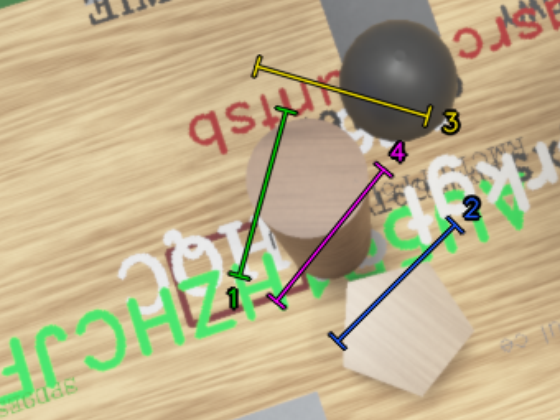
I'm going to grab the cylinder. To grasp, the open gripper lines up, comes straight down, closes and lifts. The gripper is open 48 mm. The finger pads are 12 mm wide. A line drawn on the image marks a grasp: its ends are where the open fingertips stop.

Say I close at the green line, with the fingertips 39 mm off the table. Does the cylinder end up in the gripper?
No.
